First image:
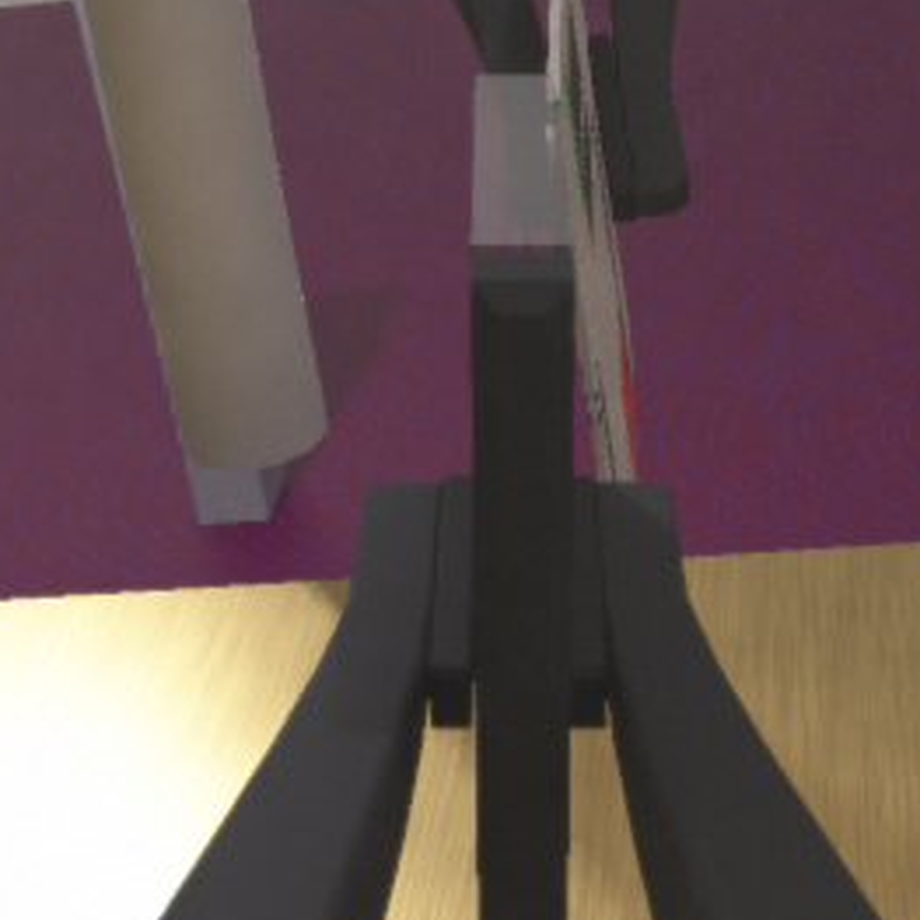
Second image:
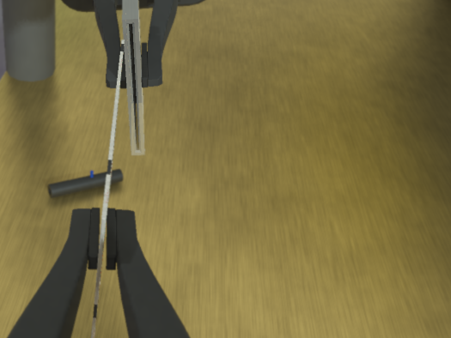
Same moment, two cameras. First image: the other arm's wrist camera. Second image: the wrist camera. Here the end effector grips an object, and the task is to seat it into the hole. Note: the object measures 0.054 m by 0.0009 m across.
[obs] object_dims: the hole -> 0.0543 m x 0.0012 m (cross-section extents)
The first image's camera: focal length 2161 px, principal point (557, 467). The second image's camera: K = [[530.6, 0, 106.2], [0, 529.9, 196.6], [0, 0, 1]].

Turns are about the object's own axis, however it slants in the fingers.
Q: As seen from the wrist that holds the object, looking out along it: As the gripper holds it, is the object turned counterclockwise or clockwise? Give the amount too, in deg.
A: 3° clockwise
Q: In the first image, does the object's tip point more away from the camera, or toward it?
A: toward
